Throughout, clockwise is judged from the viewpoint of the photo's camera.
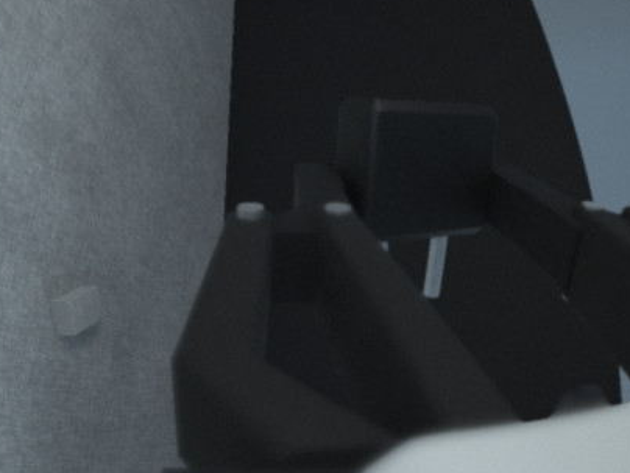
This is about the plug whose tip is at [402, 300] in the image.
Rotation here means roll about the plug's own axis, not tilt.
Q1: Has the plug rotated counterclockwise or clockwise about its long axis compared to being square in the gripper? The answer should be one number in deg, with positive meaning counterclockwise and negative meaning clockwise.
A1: 18
